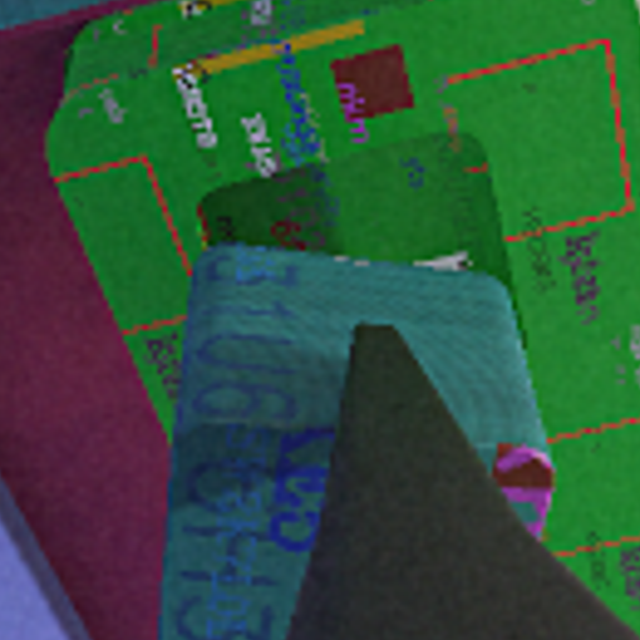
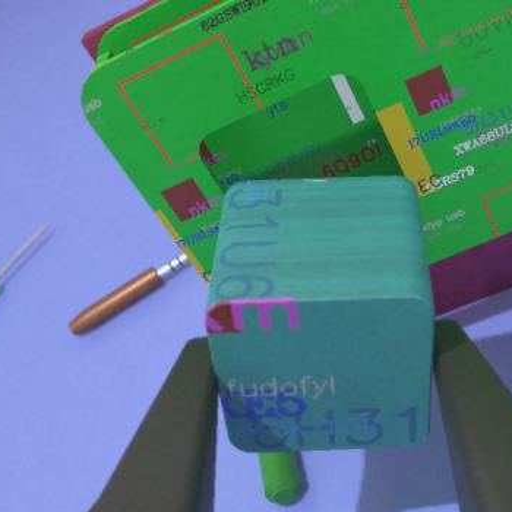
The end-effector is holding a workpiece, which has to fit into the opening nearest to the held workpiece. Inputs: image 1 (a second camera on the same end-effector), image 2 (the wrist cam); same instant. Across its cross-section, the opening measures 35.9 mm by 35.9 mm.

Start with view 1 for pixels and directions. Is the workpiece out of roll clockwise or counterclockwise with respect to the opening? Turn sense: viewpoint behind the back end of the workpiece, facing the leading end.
clockwise
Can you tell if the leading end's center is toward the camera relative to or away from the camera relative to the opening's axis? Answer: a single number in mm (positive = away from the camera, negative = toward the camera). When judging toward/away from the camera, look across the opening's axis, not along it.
0.7
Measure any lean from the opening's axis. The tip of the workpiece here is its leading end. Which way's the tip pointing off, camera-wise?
Away from the camera.
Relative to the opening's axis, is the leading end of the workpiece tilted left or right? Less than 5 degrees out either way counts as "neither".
neither
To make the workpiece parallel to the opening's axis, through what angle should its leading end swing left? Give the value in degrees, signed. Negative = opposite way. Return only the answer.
1
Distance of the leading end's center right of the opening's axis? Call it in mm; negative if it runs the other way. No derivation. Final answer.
-4.9
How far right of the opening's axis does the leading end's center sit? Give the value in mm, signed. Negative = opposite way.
-4.9
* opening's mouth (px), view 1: [367, 285]
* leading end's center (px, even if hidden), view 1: [337, 394]
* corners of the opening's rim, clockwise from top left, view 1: [185, 194], [479, 121], [530, 365], [271, 426]
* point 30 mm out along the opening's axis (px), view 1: [384, 428]
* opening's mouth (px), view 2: [310, 178]
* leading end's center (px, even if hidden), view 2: [325, 256]
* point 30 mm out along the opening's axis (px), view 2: [317, 262]
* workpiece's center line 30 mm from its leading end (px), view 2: [324, 364]
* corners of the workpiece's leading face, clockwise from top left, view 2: [224, 182], [416, 175], [413, 320], [247, 326]
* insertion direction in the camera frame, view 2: [-0.09, -0.66, 0.75]
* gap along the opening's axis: 21.7 mm
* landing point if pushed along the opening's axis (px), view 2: [320, 197]
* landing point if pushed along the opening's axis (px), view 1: [329, 293]
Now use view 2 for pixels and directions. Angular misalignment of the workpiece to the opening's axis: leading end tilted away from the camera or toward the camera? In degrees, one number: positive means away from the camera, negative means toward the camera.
-1
